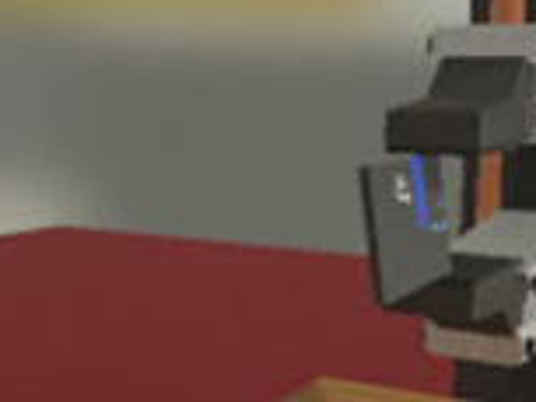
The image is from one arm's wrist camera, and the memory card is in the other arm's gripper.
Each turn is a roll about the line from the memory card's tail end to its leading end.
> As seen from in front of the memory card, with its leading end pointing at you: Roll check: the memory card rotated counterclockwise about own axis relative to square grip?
Yes
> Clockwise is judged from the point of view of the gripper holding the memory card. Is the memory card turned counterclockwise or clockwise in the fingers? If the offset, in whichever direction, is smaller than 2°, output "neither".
Clockwise
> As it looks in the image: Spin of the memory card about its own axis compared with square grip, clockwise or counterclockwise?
Counterclockwise
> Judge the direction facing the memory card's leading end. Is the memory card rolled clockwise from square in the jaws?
No
